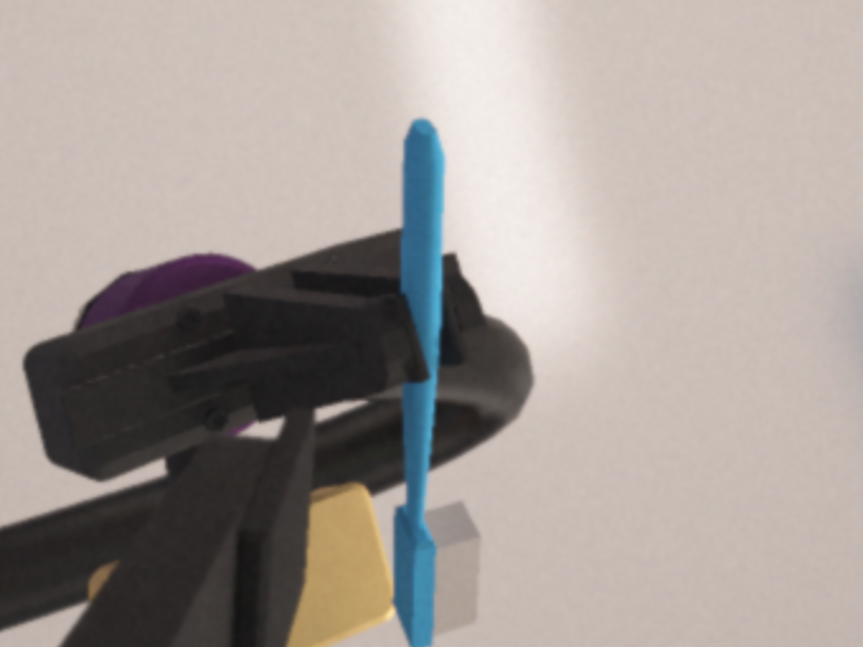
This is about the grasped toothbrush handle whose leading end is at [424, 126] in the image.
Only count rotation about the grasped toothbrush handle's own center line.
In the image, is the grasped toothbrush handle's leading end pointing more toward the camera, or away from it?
Toward
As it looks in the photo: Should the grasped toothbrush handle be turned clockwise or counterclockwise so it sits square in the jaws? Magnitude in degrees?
Counterclockwise, 13 deg
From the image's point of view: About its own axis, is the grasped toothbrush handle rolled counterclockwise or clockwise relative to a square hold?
Clockwise
